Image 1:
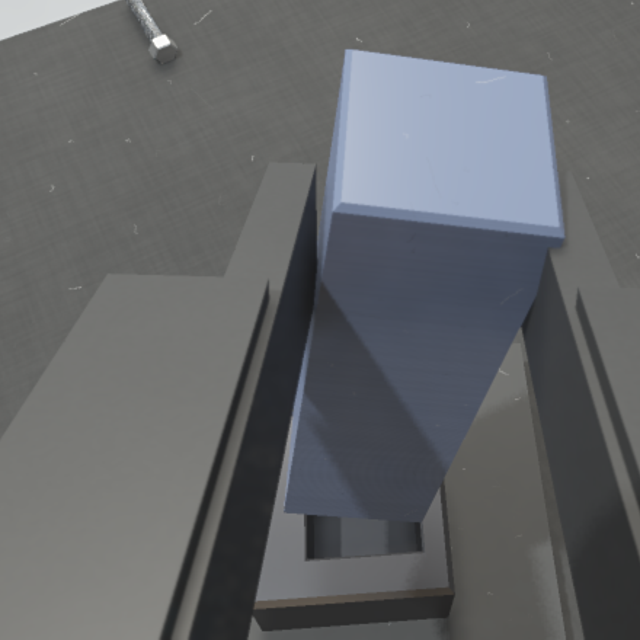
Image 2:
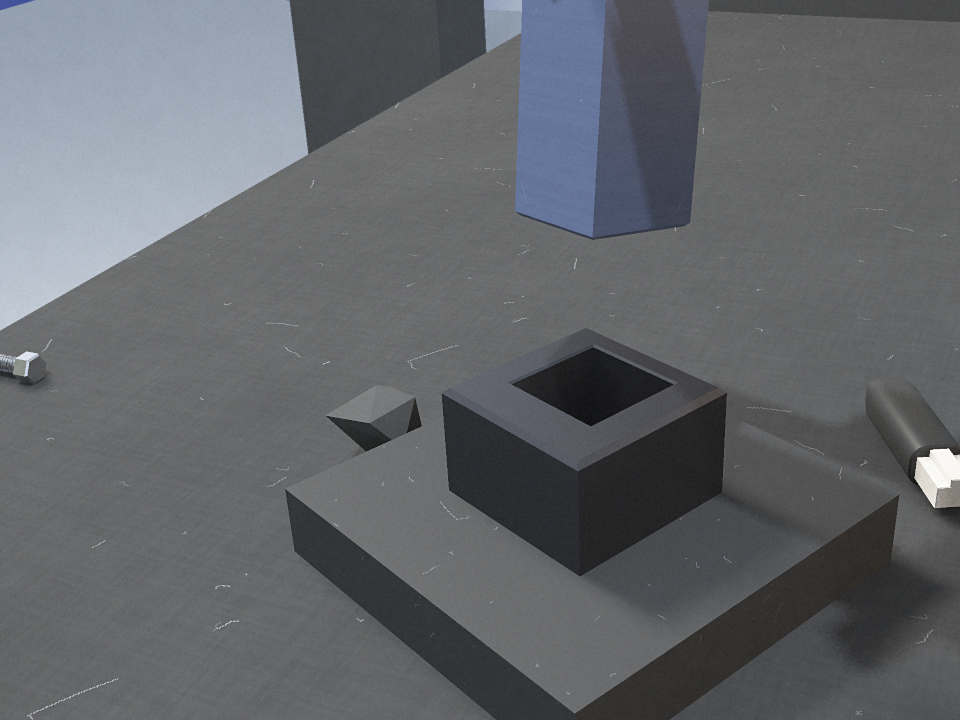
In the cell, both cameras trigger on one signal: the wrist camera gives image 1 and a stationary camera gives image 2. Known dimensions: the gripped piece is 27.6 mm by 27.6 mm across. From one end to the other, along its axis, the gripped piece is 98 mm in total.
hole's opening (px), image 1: [362, 497]
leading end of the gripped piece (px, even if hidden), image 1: [356, 454]
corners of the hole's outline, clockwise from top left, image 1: [305, 447], [413, 440], [422, 550], [307, 558]
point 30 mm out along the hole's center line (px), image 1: [359, 456]
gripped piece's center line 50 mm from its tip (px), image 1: [392, 331]
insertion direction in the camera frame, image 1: [-0.02, 0.55, 0.84]
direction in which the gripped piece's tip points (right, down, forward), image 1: [-0.17, 0.60, 0.78]
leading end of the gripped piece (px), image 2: [601, 220]
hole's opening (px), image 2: [592, 382]
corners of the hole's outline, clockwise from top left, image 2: [510, 382], [593, 345], [674, 382], [590, 424]
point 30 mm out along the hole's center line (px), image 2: [590, 268]
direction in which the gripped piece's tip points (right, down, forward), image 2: [-0.02, 0.94, 0.34]
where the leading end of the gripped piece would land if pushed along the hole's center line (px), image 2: [602, 389]
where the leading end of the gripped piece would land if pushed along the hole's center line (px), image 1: [360, 513]
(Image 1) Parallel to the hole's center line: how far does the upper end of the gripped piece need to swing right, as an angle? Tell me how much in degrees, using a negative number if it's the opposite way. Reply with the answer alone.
-8.6
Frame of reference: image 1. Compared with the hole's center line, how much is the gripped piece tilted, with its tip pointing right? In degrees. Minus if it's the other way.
-8.6
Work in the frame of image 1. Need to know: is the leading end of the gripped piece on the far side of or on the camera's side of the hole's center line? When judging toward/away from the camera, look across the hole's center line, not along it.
camera's side
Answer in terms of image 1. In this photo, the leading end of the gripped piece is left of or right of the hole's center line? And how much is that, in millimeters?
left, 0.7 mm
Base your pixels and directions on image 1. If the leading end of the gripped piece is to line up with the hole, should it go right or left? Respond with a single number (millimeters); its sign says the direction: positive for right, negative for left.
0.7
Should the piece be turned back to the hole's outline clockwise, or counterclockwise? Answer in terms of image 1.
counterclockwise
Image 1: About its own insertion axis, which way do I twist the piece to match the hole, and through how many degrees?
Counterclockwise, through 5.3 degrees.
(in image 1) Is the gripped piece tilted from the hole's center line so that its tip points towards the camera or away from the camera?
towards
